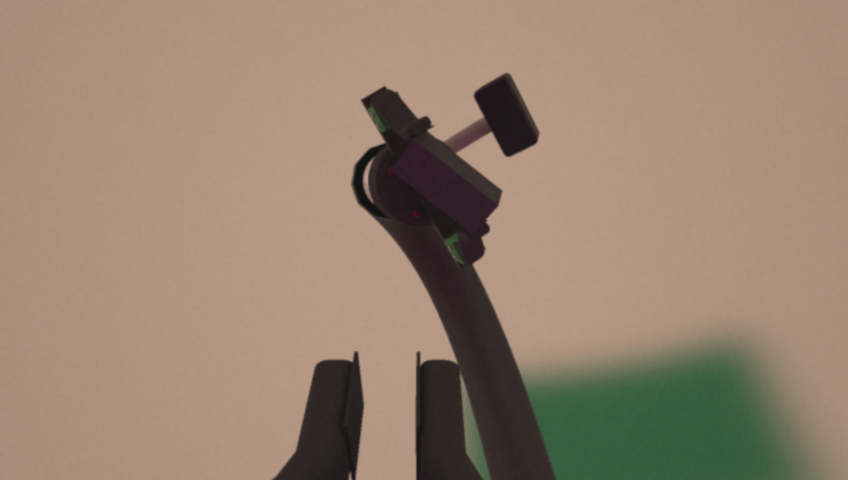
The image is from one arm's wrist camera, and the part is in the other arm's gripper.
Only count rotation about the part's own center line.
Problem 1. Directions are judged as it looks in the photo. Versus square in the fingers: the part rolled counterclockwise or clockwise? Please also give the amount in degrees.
Counterclockwise, 23°
